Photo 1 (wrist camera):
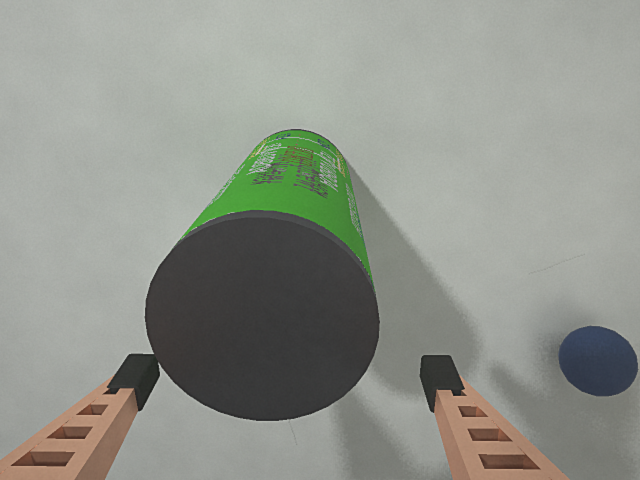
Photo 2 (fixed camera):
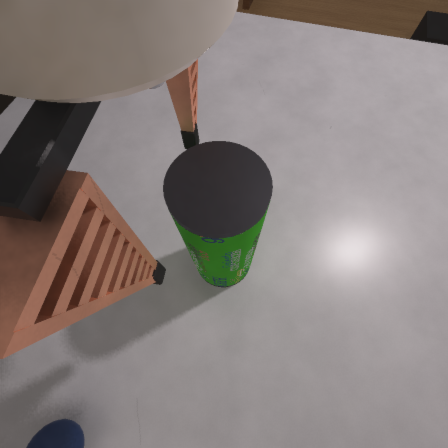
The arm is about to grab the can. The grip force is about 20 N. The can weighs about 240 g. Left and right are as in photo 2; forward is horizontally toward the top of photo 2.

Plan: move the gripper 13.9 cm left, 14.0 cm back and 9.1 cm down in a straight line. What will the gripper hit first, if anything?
Nothing
